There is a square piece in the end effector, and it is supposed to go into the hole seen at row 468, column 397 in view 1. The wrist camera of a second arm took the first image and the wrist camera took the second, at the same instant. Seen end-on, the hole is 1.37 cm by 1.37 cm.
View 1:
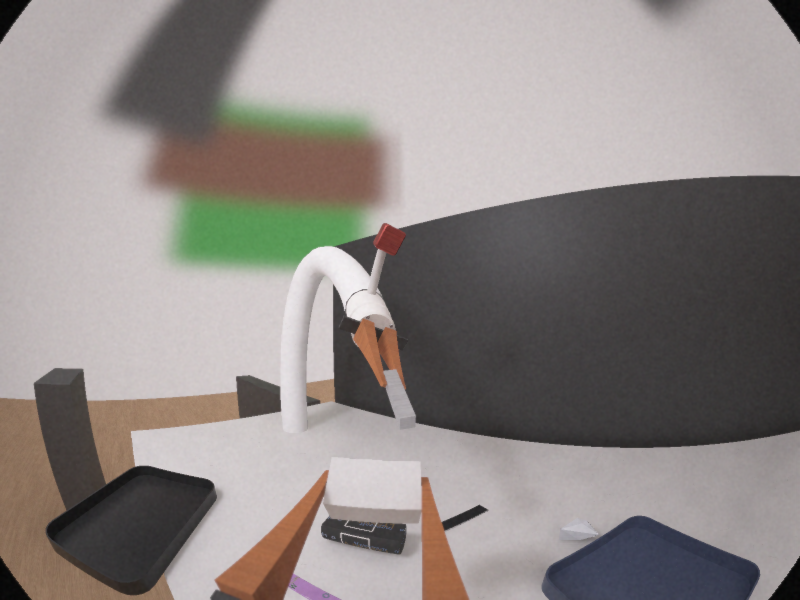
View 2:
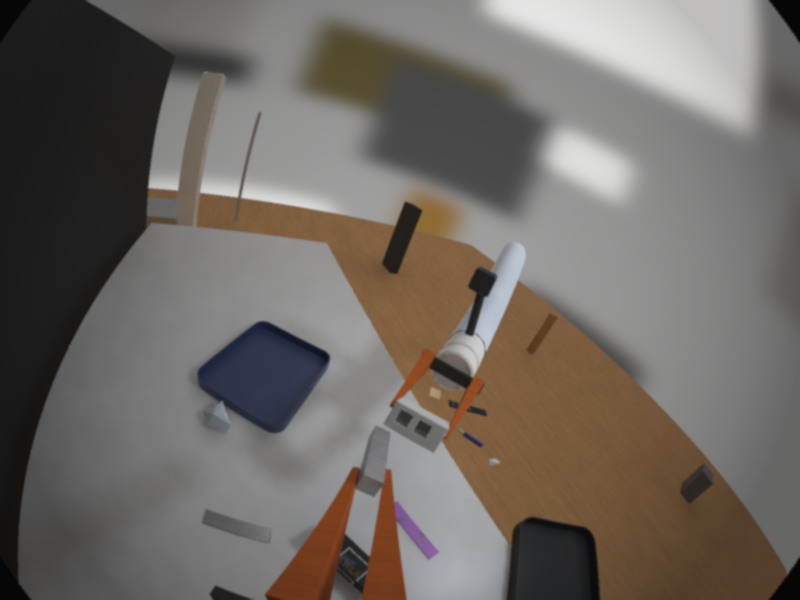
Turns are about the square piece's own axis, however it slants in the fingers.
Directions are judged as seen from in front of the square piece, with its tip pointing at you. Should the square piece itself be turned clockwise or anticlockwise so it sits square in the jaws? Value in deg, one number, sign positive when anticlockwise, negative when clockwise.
-27
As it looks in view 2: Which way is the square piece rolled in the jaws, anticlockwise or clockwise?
clockwise
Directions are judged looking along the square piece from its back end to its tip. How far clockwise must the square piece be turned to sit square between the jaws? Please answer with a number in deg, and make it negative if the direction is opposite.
-27
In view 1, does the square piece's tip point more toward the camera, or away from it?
toward
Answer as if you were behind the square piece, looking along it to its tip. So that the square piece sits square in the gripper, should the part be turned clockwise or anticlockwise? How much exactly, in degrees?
anticlockwise, 27 deg
